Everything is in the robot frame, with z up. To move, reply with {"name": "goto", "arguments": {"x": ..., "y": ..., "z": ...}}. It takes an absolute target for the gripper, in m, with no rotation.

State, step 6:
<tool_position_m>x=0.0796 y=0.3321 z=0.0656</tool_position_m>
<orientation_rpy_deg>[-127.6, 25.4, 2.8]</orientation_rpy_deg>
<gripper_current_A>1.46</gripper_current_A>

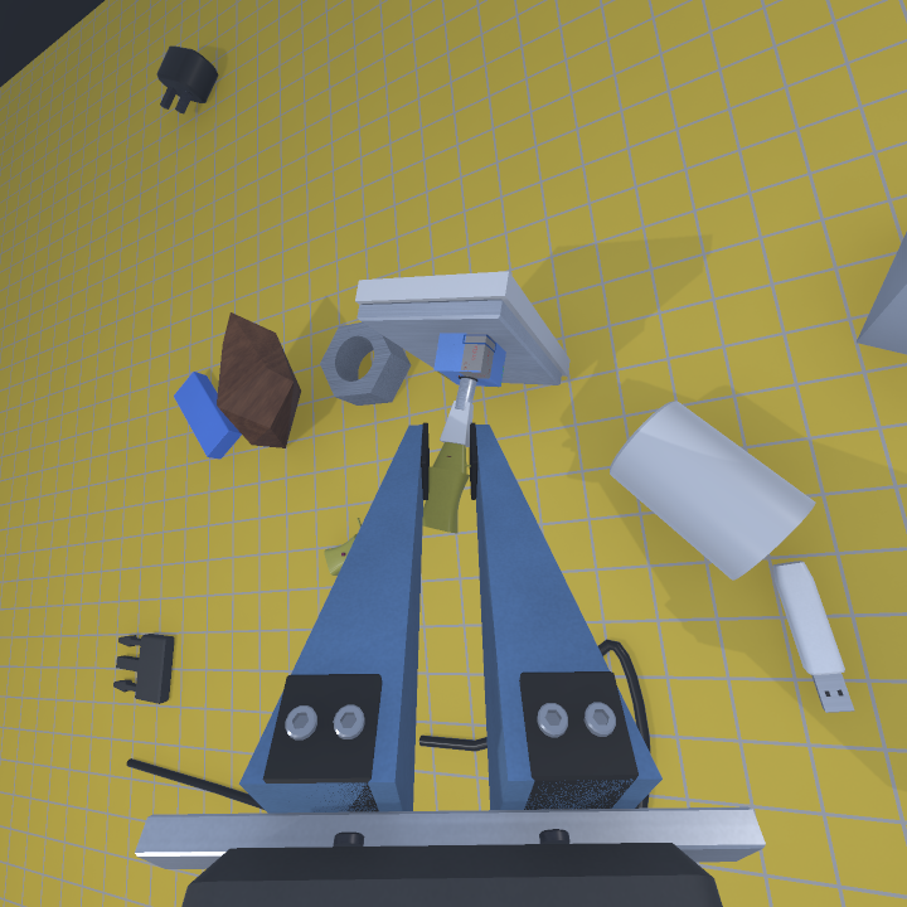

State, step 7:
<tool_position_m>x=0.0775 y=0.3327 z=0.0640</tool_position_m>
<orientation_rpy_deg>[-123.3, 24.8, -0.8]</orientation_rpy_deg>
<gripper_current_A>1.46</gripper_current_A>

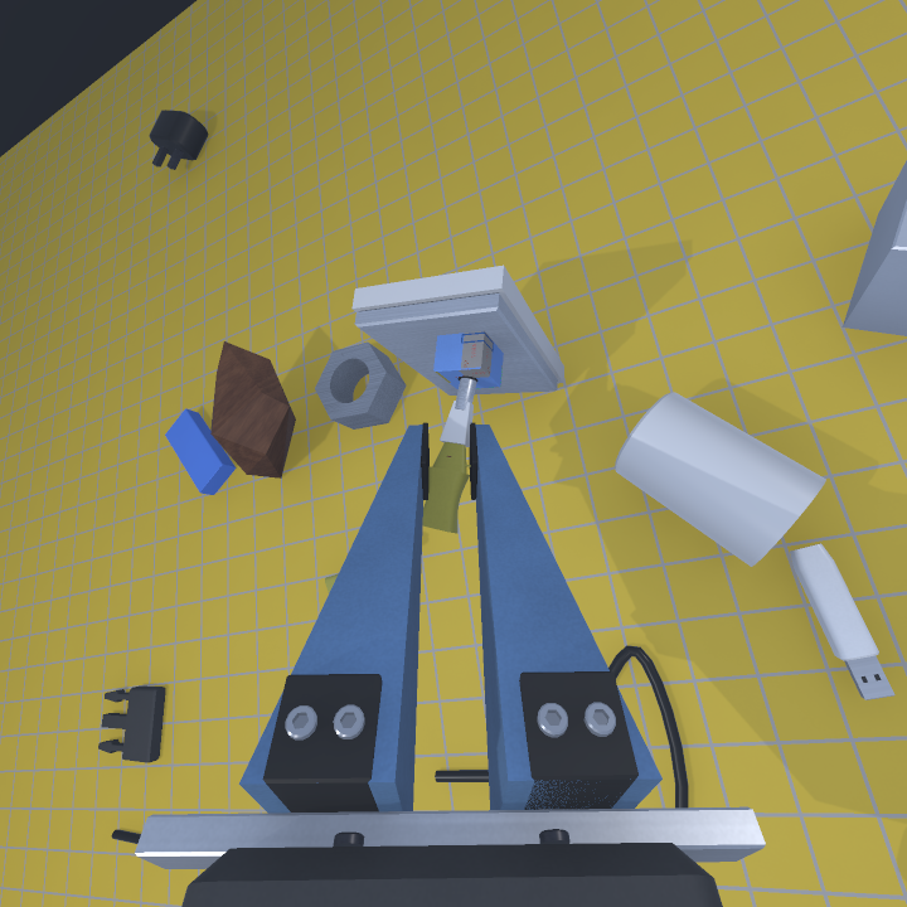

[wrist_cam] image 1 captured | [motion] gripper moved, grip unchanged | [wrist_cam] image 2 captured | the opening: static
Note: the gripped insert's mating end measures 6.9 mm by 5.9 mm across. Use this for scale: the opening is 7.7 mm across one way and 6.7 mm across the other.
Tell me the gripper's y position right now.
0.3327
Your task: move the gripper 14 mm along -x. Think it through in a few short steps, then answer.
Now at x=0.0775 y=0.3327 z=0.0640
Move by x=-0.0140 y=0.0000 z=0.0000
x: 0.0775 - 0.0140 = 0.0635
y: 0.3327 + 0.0000 = 0.3327
z: 0.0640 + 0.0000 = 0.0640
Answer: {"name": "goto", "arguments": {"x": 0.0635, "y": 0.3327, "z": 0.0640}}
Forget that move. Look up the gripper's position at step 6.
x=0.0796 y=0.3321 z=0.0656
